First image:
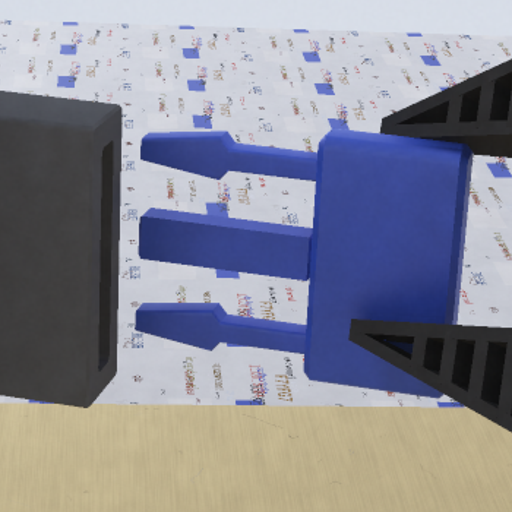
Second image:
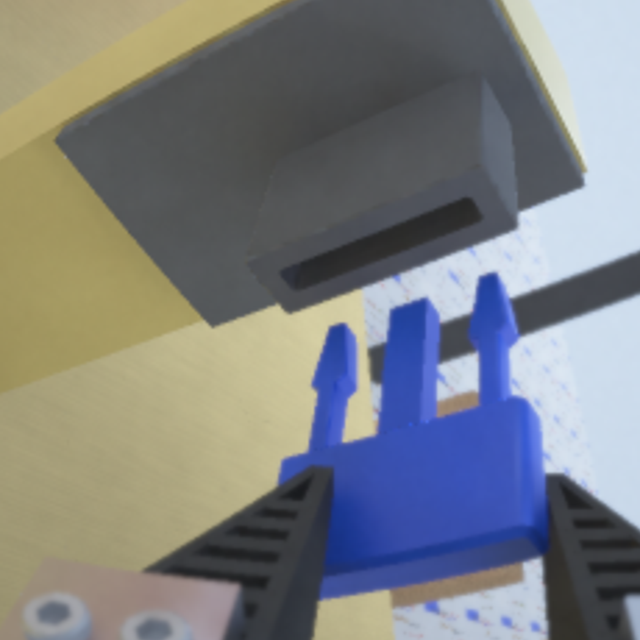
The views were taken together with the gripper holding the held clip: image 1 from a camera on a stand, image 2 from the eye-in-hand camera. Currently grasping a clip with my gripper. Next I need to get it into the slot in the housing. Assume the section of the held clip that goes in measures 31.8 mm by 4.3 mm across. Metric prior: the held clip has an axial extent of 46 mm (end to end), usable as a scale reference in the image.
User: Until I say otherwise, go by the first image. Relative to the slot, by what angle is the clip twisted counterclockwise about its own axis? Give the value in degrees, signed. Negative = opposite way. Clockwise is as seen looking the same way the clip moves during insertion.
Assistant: -1
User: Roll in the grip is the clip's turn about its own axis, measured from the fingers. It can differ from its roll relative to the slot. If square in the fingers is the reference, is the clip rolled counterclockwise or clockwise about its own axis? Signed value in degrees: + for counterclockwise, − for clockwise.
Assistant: 27
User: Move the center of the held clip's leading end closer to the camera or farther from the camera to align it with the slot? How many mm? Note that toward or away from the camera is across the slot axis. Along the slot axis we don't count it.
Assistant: Closer, 12 mm
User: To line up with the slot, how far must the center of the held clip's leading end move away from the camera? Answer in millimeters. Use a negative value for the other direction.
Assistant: -12
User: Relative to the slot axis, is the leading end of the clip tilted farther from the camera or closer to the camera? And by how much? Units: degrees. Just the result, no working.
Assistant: 0°
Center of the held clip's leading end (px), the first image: (142, 232)
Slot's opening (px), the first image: (105, 257)
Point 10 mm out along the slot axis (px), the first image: (176, 267)
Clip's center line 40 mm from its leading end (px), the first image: (419, 268)
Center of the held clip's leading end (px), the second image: (414, 309)
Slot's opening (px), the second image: (377, 247)
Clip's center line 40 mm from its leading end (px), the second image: (399, 536)
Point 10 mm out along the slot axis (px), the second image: (370, 293)
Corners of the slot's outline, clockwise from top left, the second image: (276, 271), (470, 194), (485, 220), (294, 292)
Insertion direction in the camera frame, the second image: [0.04, -0.55, 0.83]
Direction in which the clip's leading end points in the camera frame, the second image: [0.04, -0.55, 0.83]
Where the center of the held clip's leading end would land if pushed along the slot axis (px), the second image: (415, 303)
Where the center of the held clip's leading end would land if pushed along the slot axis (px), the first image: (133, 231)
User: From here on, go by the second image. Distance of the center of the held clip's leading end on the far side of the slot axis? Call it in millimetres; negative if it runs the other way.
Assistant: 10
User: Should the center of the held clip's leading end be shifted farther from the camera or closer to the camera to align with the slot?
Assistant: Closer
